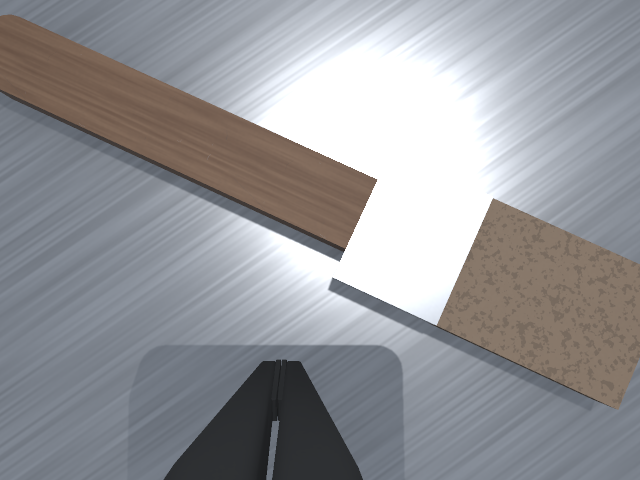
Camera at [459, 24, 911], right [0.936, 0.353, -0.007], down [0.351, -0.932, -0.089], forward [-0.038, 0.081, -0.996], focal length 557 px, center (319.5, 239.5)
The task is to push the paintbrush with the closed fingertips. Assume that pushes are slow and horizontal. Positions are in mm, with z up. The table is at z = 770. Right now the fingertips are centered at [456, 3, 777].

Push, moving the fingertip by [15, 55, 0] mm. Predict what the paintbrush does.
It slides, and turns counterclockwise by about 20° (seen from above).

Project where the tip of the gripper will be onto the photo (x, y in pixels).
[418, 175]
